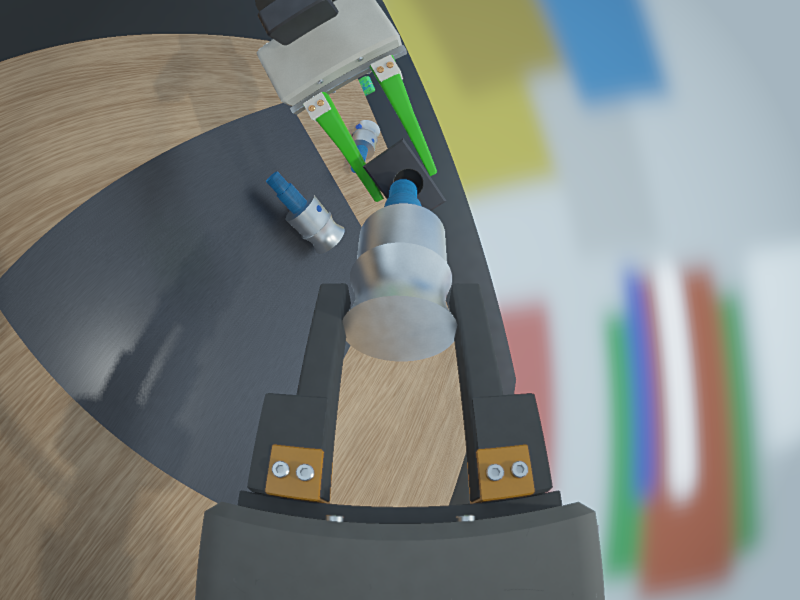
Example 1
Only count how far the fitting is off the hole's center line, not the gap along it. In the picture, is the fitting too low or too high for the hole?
It's too low in the picture.

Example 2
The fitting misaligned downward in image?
Yes

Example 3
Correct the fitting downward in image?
No

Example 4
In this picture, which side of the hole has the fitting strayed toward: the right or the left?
It has strayed toward the left.

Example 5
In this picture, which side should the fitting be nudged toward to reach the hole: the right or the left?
It should be nudged toward the right.

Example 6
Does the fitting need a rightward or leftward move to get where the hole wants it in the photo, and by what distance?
Rightward, 3.5 mm

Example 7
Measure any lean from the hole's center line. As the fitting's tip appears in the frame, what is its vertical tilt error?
Tip tilted up

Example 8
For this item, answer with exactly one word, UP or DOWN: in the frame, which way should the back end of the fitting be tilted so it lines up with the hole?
UP

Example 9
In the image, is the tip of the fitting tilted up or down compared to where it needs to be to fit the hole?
up
